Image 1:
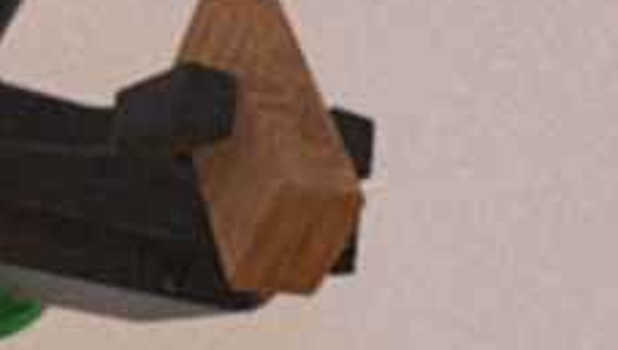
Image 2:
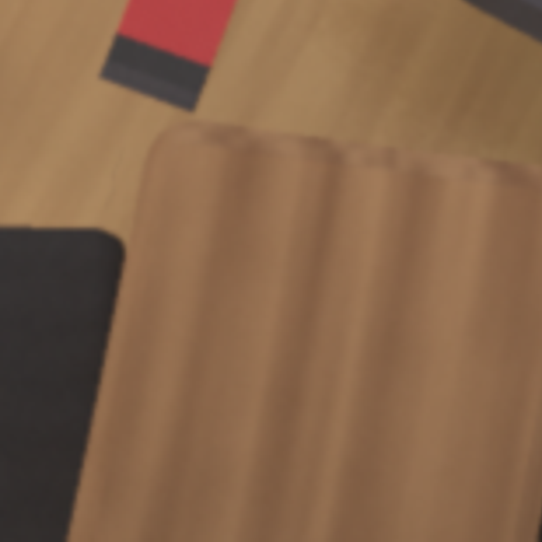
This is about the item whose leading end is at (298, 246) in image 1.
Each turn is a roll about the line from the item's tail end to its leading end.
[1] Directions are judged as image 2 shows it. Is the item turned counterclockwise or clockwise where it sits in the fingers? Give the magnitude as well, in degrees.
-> Clockwise, 10°
